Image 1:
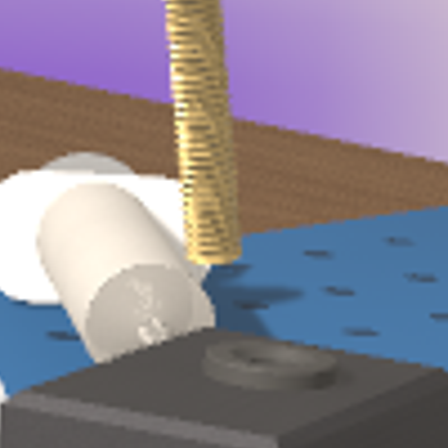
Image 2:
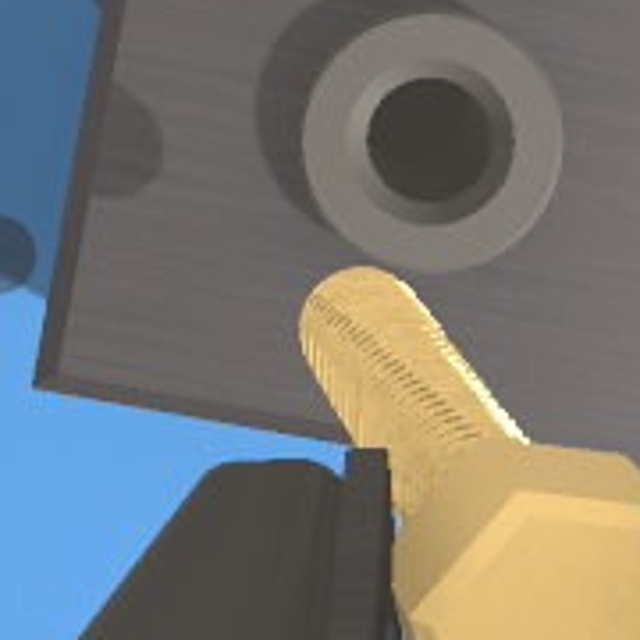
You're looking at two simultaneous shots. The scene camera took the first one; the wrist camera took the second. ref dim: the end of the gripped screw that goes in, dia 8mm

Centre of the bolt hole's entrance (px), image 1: (272, 355)
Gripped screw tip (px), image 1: (214, 256)
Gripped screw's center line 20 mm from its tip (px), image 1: (202, 115)
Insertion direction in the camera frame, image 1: [-0.08, 0.96, 0.26]
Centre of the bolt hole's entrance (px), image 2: (430, 142)
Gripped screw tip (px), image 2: (358, 324)
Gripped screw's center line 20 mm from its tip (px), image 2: (428, 428)
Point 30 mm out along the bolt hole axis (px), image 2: (462, 195)
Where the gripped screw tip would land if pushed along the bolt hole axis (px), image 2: (354, 294)
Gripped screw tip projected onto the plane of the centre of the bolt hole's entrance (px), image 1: (208, 338)
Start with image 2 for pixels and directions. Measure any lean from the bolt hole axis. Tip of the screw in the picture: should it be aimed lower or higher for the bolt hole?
lower
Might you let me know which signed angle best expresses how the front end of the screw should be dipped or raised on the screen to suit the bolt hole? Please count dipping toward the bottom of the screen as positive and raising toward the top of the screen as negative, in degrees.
+7°
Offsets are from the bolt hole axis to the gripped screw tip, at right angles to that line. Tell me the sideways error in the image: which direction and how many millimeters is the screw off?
Left, 5.3 mm
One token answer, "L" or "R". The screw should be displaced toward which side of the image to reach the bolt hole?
R
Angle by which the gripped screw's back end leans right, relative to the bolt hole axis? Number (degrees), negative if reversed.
10
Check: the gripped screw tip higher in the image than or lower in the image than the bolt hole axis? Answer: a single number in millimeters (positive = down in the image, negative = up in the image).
10.5
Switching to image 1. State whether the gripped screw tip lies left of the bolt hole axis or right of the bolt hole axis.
Left
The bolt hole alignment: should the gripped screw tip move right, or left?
Right
